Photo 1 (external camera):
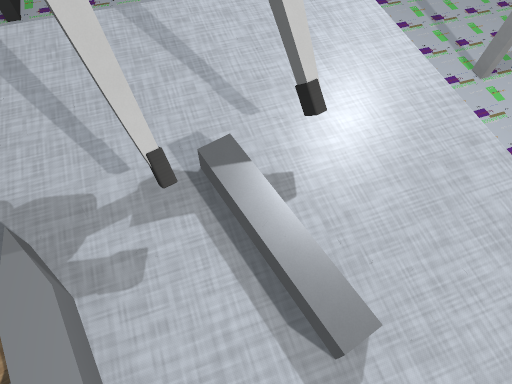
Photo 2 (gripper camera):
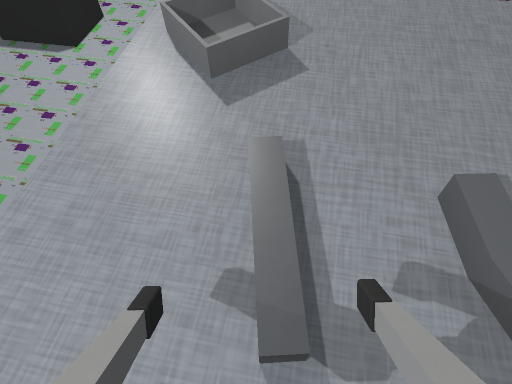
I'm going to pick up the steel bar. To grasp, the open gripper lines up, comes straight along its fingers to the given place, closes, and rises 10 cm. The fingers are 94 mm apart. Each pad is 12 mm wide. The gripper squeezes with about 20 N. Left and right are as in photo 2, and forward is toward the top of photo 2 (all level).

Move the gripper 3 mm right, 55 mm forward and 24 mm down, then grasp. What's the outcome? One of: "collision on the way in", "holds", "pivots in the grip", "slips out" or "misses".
holds

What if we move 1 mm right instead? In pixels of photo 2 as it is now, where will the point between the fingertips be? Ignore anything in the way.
(261, 296)

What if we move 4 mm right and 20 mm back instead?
(267, 340)

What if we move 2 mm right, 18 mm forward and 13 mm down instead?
(263, 271)

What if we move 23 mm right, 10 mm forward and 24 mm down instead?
(302, 292)

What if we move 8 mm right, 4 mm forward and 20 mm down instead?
(275, 301)

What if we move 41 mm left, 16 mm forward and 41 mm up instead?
(159, 226)
